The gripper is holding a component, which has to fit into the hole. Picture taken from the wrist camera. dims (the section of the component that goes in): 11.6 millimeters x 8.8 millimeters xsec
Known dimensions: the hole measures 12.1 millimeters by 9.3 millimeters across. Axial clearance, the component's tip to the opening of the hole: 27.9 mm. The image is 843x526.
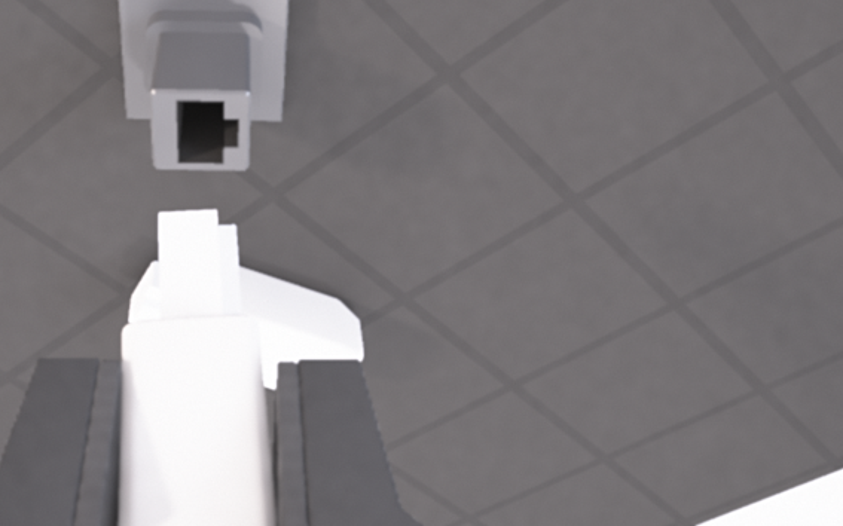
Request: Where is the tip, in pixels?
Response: (189, 237)
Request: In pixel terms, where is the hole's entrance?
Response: (200, 132)
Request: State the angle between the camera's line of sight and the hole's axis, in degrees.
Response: 39°
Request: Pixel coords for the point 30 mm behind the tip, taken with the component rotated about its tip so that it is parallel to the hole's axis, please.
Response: (174, 470)
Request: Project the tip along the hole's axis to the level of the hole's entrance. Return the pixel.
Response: (198, 99)
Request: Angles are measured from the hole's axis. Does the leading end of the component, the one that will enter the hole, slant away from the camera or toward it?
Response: toward
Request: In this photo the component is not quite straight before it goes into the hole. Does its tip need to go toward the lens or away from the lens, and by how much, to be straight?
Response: Away from the lens, 12°
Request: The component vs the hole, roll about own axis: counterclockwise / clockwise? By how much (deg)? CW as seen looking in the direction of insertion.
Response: Counterclockwise, 1°
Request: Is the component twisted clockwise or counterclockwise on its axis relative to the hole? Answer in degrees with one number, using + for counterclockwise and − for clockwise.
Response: 1
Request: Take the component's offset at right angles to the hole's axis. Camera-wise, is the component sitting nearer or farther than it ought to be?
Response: nearer
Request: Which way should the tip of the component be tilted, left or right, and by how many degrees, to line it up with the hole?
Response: Right, 5 degrees
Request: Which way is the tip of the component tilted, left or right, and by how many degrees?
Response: Left, 5 degrees
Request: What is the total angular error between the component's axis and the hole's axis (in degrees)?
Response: 13°
